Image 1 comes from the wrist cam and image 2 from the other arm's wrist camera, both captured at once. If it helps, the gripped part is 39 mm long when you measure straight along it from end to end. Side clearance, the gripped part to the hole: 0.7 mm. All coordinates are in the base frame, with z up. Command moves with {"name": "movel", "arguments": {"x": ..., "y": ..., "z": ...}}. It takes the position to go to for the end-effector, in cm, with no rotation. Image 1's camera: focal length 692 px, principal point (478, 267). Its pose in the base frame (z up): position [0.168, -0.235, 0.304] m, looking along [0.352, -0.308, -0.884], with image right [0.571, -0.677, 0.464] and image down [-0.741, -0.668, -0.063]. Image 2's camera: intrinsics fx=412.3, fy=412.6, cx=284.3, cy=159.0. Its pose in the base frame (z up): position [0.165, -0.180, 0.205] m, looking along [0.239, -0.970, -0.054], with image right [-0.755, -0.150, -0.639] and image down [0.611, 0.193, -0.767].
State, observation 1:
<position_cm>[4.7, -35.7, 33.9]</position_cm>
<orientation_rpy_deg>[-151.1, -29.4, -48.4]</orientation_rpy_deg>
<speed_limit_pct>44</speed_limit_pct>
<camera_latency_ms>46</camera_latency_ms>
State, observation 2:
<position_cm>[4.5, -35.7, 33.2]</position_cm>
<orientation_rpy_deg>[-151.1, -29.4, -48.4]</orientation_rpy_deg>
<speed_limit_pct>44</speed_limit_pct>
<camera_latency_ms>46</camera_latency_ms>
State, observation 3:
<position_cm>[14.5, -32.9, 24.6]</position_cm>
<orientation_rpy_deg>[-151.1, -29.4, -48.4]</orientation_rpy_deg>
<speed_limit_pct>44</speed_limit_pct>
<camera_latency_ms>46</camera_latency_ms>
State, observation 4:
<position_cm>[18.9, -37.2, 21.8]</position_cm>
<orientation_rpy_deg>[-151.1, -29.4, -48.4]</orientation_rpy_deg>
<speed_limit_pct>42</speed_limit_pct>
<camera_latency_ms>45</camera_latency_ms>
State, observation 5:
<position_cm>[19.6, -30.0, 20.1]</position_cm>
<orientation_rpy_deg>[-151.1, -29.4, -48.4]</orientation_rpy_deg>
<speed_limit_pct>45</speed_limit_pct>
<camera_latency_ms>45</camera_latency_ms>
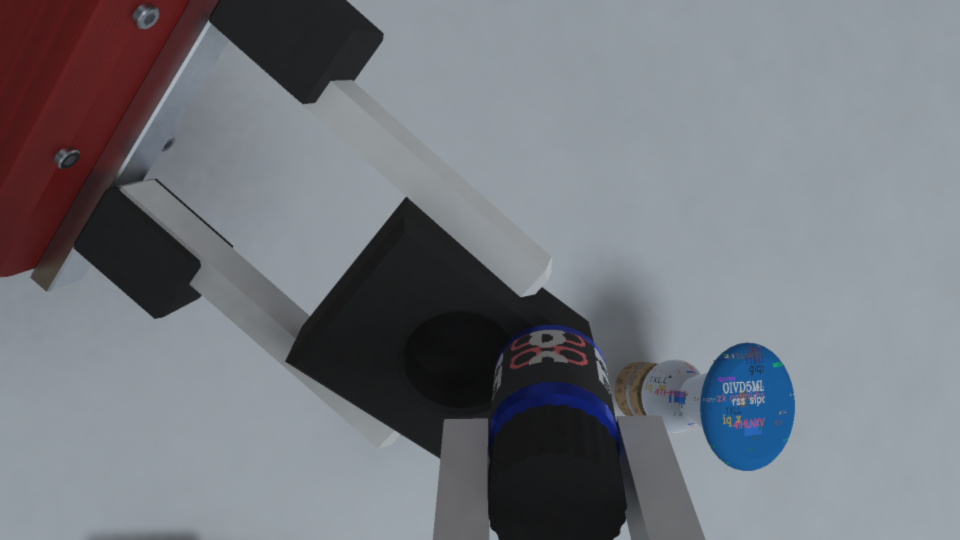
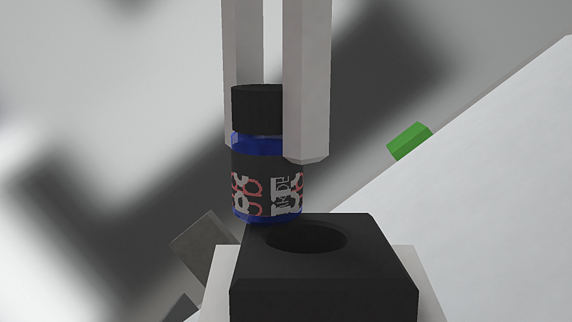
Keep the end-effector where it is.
{"name": "movel", "arguments": {"x": 19.6, "y": -30.0, "z": 20.1}}
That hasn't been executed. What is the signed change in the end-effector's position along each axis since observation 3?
[5.1, 2.9, -4.5]
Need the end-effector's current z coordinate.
20.1
